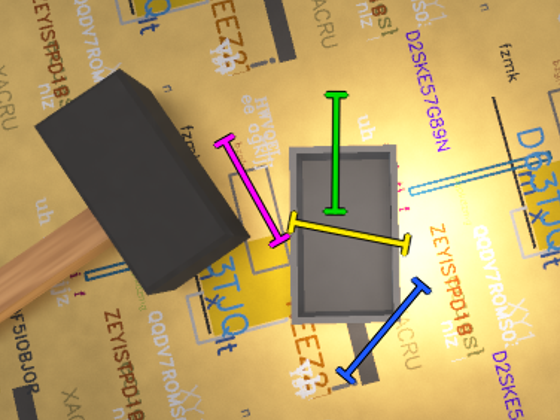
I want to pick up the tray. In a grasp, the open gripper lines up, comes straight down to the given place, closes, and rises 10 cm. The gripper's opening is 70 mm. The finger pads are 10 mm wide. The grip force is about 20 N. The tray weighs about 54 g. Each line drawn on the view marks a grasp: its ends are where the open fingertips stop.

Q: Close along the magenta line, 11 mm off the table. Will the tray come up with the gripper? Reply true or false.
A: false
